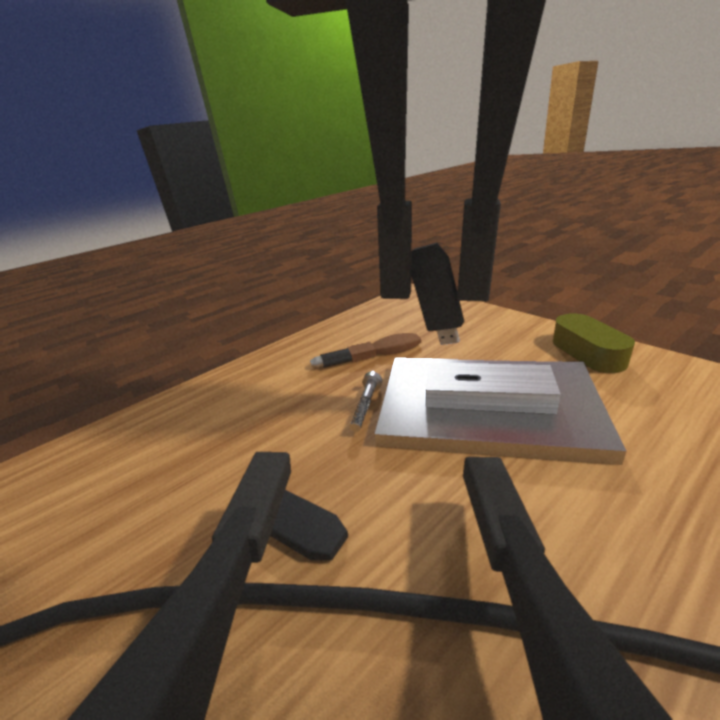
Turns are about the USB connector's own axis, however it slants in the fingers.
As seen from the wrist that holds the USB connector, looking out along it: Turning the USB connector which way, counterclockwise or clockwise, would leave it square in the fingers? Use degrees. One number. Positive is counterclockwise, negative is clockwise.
13.9

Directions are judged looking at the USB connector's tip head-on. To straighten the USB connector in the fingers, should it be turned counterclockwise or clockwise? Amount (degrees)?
Clockwise, 13.9°
